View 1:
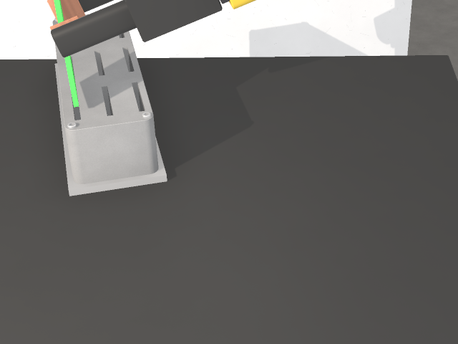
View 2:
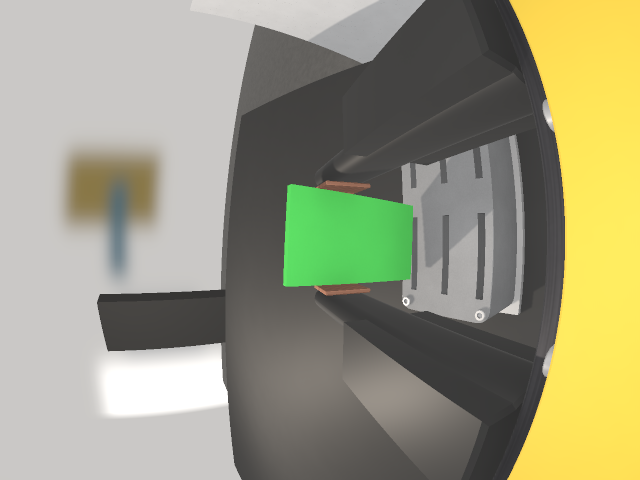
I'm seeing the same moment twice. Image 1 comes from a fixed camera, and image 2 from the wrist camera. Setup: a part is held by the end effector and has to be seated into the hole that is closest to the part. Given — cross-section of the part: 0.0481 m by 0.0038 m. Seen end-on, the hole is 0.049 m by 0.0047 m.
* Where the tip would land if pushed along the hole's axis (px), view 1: (75, 100)
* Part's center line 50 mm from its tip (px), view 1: (63, 34)
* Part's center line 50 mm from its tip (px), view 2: (350, 238)
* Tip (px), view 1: (74, 93)
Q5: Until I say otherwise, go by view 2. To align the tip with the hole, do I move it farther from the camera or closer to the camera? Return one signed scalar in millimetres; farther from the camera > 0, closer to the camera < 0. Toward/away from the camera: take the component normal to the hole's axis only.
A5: 0.8
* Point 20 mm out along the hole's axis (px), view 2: (395, 254)
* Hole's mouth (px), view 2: (414, 253)
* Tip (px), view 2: (410, 242)
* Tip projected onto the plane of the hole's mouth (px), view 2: (415, 242)
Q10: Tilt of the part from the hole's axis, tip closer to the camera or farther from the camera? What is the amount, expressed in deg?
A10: Closer, 1°
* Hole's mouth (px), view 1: (75, 104)
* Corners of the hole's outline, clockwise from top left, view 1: (70, 90), (76, 90), (81, 119), (74, 120)
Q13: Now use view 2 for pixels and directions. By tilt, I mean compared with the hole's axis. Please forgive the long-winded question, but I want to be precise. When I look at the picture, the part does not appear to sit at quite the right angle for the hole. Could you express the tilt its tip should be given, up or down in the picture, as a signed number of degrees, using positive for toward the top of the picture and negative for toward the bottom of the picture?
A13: +3°
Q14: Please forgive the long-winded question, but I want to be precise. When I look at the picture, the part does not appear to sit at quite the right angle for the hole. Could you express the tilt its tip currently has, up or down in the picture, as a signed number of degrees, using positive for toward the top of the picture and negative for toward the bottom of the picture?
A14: -3°
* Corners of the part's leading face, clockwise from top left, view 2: (408, 206), (413, 205), (410, 279), (406, 278)
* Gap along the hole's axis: 5.8 mm
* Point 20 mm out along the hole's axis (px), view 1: (72, 82)
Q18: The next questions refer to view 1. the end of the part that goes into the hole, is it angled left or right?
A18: right
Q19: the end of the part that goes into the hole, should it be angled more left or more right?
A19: left
